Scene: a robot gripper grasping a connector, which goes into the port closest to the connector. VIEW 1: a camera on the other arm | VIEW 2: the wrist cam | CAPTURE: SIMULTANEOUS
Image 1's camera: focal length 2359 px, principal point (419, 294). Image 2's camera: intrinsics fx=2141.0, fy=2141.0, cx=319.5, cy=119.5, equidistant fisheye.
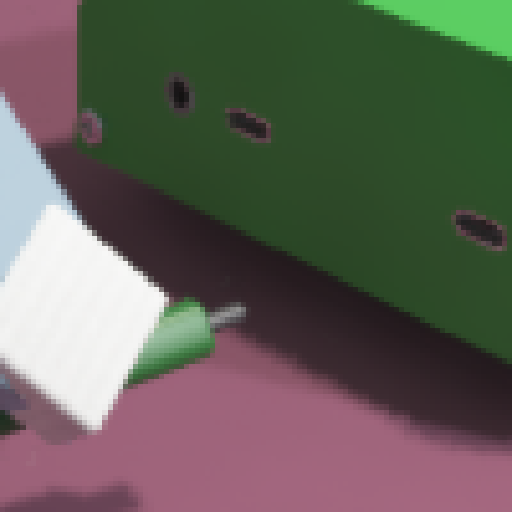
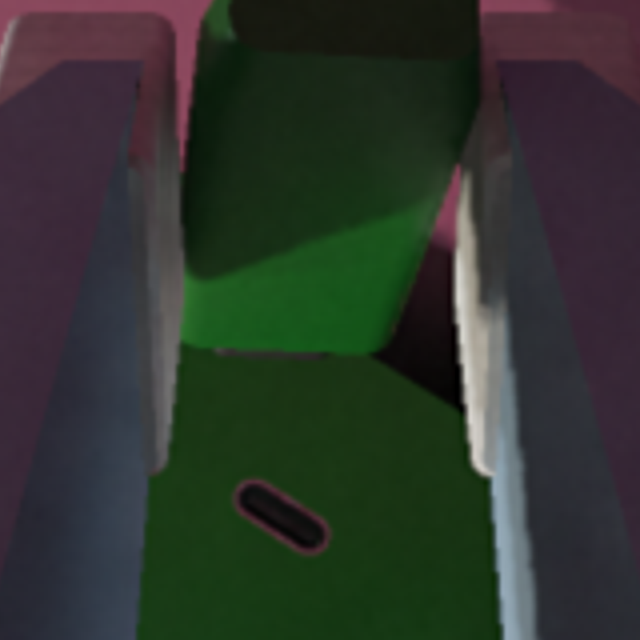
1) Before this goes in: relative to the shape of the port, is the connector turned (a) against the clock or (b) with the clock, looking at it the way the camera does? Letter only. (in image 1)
a
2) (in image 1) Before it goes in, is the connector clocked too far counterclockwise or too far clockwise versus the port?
counterclockwise
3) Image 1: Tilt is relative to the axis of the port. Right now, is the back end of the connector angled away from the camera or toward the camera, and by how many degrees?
Away from the camera, 6.3 degrees
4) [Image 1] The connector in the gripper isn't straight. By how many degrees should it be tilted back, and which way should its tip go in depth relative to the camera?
6.3°, tip away from the camera
